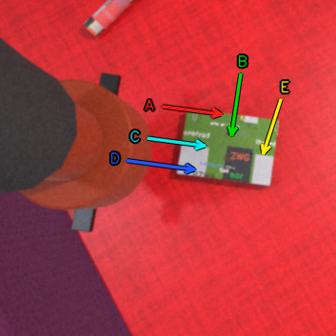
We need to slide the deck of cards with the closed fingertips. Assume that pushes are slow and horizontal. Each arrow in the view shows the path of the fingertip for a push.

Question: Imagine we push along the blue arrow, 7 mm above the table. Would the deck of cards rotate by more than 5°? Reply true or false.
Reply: true
